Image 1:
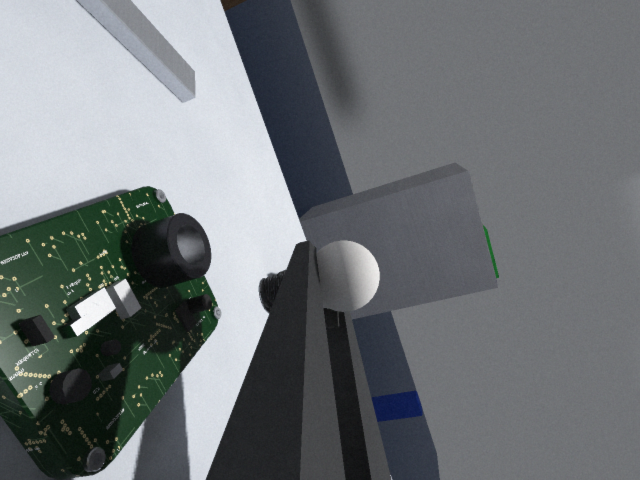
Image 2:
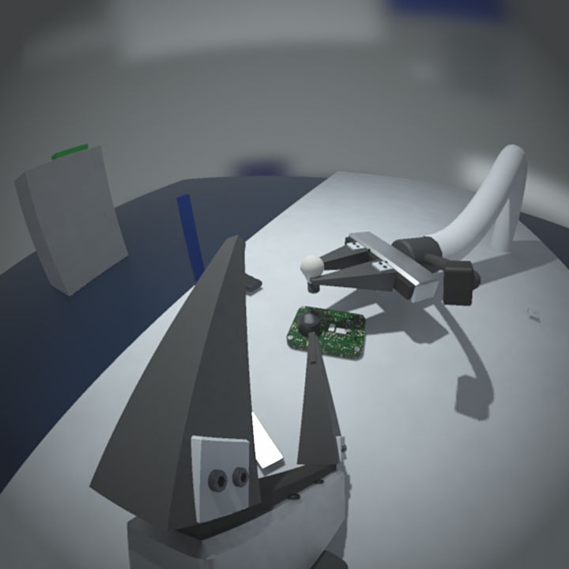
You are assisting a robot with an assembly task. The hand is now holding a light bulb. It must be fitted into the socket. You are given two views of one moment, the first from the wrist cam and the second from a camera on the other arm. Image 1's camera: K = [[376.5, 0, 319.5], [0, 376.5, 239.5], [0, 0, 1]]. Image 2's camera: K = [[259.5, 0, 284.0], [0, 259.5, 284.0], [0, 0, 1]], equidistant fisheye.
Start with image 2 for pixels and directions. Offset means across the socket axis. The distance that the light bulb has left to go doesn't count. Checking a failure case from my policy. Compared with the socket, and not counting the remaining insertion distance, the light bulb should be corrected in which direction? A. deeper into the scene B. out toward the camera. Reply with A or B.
B
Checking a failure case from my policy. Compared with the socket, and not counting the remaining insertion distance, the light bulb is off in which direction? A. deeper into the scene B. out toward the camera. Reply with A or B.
A
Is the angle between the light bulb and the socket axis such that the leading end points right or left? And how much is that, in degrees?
right, 4°
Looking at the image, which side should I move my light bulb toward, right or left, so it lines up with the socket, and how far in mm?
Left, 4.6 mm
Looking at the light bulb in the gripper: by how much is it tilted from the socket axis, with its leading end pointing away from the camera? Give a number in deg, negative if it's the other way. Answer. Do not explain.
-2
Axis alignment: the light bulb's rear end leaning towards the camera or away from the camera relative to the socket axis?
away
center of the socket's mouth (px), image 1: (191, 245)
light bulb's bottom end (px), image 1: (266, 296)
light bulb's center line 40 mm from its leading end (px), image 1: (373, 267)
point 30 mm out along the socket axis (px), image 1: (266, 221)
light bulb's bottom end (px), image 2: (313, 290)
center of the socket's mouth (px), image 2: (309, 318)
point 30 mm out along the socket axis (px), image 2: (309, 296)
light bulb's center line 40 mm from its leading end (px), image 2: (311, 258)
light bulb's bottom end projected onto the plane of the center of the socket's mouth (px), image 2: (313, 303)
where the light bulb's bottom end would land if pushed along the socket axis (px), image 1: (223, 307)
